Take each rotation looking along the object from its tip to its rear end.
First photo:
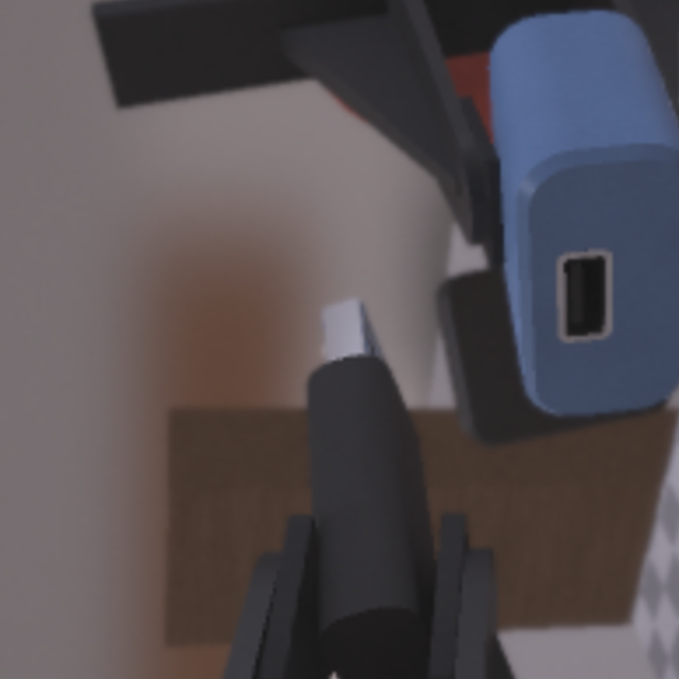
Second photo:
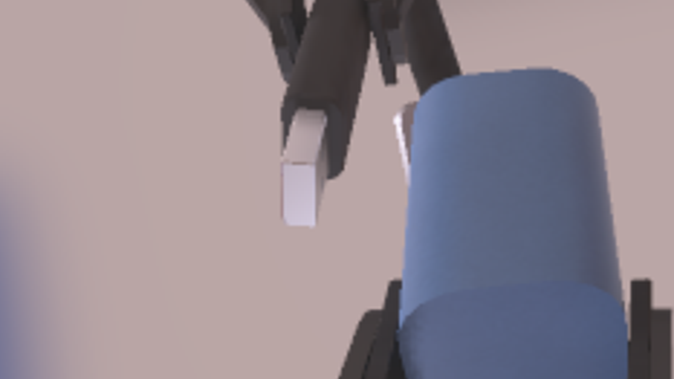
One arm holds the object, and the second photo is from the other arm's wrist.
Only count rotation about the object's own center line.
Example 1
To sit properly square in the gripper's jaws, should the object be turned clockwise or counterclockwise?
counterclockwise
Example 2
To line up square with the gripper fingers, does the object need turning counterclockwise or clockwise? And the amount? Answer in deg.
counterclockwise, 12°
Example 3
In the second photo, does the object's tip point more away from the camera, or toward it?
toward
